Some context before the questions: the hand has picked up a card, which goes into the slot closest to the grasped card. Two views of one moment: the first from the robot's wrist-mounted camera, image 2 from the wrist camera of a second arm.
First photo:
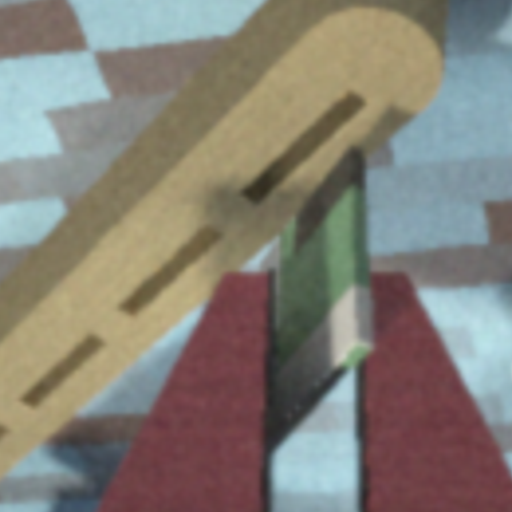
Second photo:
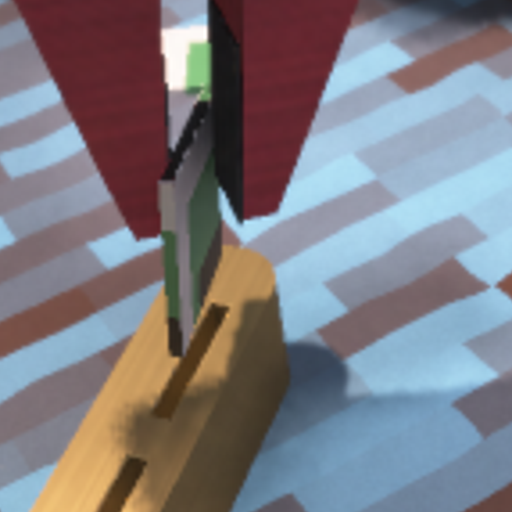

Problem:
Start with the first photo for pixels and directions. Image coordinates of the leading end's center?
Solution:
(309, 207)
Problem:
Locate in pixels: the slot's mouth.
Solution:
(301, 152)
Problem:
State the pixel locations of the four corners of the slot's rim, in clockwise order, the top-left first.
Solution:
(238, 195), (349, 91), (369, 104), (256, 207)
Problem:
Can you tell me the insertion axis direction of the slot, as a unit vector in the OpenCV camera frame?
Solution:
[0.12, -0.70, 0.71]
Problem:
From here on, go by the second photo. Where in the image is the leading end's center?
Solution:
(197, 304)
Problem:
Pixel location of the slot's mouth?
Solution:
(191, 357)
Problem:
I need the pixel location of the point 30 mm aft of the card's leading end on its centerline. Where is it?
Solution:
(189, 143)
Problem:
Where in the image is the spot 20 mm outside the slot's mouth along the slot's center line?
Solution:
(171, 263)
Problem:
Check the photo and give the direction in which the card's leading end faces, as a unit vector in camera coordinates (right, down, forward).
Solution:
[0.00, 0.78, 0.63]
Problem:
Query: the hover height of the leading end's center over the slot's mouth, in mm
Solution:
10.6 mm
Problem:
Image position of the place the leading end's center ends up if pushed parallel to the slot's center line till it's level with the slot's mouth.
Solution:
(206, 353)
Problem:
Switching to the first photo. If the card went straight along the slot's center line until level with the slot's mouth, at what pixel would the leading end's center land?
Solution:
(319, 153)
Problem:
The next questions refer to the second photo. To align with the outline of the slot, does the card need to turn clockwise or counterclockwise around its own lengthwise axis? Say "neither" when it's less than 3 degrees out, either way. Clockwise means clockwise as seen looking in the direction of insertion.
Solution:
Clockwise
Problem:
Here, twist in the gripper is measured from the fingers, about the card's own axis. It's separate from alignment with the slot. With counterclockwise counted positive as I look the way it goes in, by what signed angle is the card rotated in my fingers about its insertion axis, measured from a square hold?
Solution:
-29.4°
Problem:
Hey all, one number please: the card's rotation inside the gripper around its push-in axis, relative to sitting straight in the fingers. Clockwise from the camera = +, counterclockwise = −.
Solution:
29.4°
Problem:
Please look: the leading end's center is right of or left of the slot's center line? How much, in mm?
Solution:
Right, 2.5 mm
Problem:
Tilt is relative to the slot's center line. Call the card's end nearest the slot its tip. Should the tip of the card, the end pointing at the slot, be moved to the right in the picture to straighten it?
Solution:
Yes
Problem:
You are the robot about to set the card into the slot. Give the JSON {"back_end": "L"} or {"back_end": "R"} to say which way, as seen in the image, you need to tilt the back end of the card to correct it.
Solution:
{"back_end": "L"}
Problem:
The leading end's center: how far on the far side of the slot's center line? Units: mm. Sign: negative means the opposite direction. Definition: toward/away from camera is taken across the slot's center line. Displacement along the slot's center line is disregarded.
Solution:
+0.2
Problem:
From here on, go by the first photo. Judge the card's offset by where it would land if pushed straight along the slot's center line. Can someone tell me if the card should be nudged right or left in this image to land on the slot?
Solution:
It should be nudged left.
